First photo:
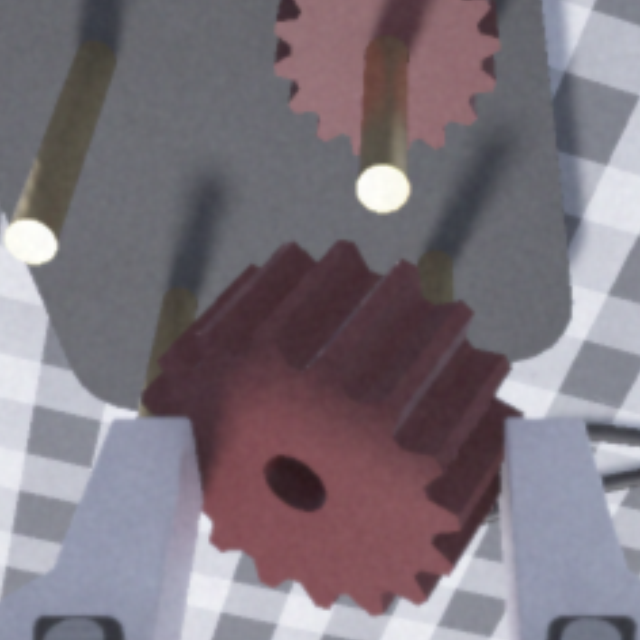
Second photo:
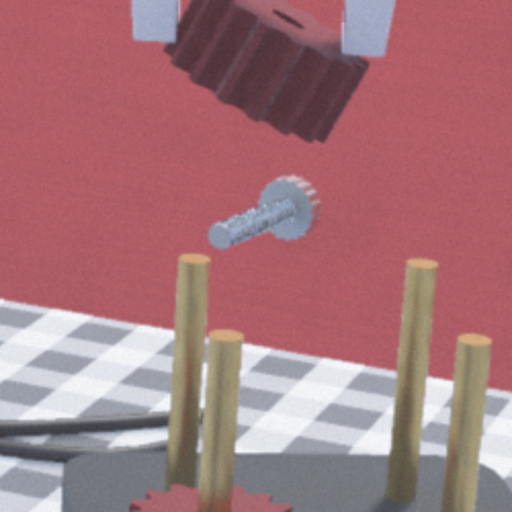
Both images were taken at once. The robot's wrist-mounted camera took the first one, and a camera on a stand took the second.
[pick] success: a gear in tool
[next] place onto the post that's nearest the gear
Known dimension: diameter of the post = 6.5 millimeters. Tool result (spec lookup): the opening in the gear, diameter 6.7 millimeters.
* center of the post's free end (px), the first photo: (382, 189)
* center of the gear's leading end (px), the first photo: (370, 386)
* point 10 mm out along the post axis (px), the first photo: (381, 232)
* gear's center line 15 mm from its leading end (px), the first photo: (297, 480)
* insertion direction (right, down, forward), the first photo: [0.00, -0.70, 0.72]
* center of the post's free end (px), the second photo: (226, 335)
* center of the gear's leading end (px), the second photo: (245, 93)
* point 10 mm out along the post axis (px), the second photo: (229, 284)
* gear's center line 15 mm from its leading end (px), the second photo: (286, 21)
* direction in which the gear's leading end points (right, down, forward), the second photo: [-0.48, 0.83, 0.28]
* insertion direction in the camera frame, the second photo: [-0.06, 0.95, 0.31]
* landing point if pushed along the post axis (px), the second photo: (227, 346)
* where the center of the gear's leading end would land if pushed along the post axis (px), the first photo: (378, 144)
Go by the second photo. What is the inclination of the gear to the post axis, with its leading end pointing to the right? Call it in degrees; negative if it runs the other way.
-25.6
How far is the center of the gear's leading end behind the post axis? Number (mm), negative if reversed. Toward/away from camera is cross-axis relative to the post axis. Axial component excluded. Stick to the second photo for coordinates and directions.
-6.4
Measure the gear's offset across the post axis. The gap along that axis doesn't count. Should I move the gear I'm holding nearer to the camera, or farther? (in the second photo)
I should move it farther.
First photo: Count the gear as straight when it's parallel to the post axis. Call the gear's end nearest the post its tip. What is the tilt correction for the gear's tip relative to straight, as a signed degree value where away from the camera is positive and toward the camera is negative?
+2.1°
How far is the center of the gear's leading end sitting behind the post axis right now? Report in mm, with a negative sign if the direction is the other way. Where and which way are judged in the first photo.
-6.3
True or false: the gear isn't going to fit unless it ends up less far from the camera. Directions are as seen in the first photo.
False
